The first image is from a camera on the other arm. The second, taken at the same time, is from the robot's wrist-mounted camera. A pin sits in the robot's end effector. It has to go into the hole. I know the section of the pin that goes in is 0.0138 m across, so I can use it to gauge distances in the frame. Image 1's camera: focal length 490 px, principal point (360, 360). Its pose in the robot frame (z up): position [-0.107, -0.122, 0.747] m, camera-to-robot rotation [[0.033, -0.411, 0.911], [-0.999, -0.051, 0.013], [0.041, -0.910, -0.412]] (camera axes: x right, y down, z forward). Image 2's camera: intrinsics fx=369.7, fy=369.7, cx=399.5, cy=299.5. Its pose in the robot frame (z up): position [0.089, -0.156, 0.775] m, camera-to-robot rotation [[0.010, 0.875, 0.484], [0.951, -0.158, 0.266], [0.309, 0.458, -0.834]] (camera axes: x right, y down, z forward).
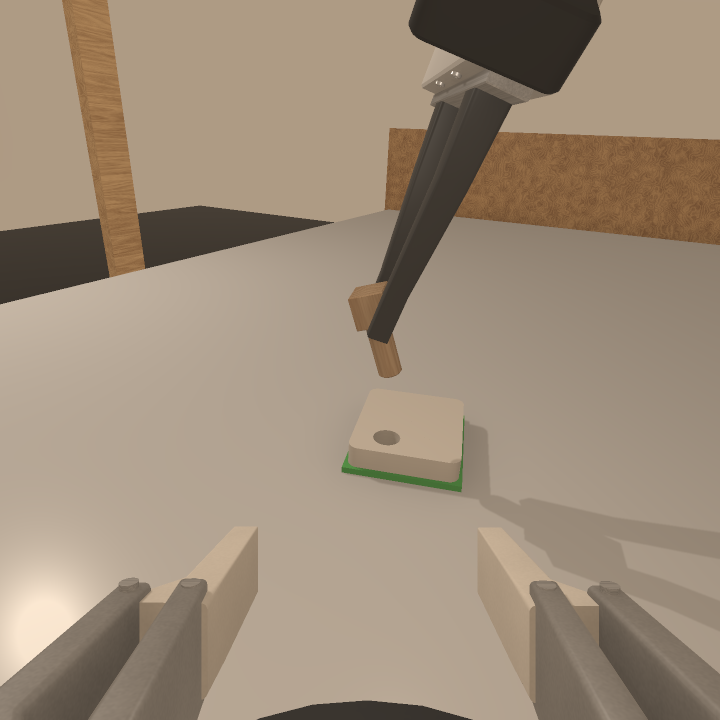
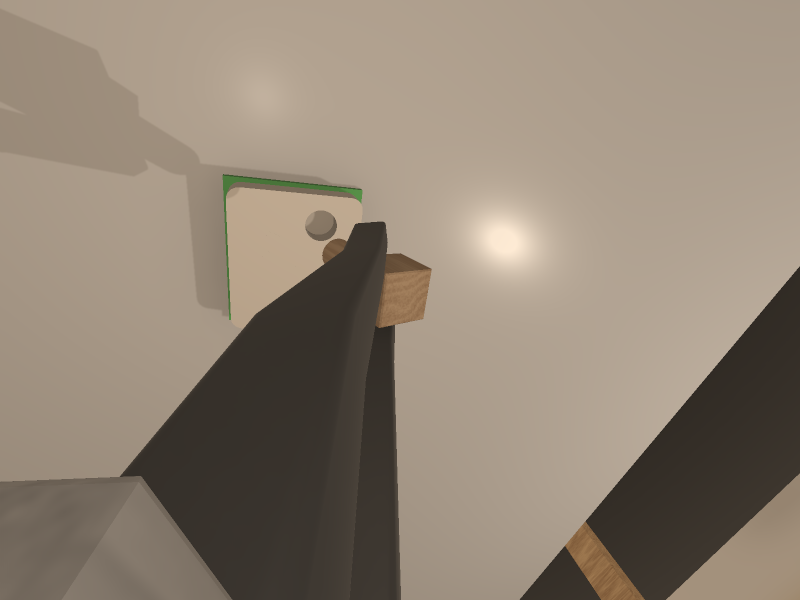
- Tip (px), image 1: (390, 372)
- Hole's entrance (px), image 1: (386, 437)
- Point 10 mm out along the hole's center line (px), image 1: (387, 423)
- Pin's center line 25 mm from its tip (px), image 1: (380, 333)
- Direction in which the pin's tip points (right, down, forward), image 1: [0.26, 0.88, 0.40]
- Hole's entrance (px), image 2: (321, 226)
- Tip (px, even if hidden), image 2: (336, 253)
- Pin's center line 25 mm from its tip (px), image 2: (365, 272)
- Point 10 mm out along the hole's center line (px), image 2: (323, 231)
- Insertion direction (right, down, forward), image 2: [-0.31, -0.46, 0.83]
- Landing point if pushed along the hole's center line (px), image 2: (322, 223)
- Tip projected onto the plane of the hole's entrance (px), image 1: (385, 438)
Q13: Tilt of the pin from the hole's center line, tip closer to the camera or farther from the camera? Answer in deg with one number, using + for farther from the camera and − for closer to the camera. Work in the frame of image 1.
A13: 1.7
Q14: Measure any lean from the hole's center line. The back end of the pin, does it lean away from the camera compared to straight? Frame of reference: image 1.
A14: No
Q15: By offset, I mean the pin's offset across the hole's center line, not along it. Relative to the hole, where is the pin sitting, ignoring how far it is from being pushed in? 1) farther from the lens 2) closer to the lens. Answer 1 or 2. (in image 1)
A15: 2
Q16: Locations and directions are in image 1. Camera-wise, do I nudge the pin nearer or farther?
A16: farther
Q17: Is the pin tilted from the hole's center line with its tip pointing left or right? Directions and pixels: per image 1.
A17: Right
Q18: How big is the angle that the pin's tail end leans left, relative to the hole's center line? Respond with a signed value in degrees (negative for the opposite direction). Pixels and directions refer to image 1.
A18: 17.4
